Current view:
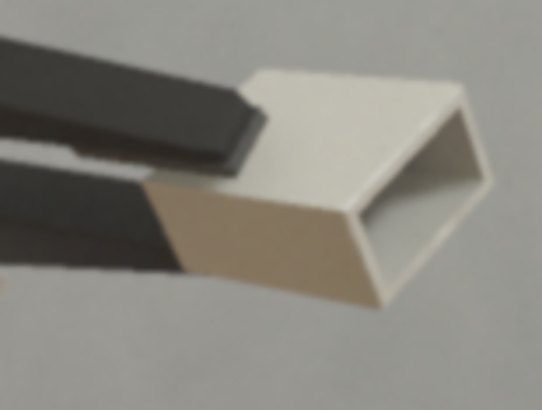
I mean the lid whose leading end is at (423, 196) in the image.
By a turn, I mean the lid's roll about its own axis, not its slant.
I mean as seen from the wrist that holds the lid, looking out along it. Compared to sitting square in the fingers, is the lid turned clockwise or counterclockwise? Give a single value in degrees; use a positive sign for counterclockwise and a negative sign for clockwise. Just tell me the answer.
20

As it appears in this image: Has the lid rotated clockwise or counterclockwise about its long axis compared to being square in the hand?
clockwise
